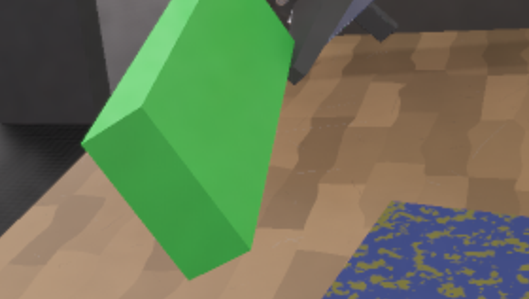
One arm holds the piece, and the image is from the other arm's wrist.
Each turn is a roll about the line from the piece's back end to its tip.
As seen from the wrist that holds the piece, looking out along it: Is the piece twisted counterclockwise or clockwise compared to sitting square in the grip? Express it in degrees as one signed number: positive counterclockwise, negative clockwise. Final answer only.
14
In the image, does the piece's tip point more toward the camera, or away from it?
toward
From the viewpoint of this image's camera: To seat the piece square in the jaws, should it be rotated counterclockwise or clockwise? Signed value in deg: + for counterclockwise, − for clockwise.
14
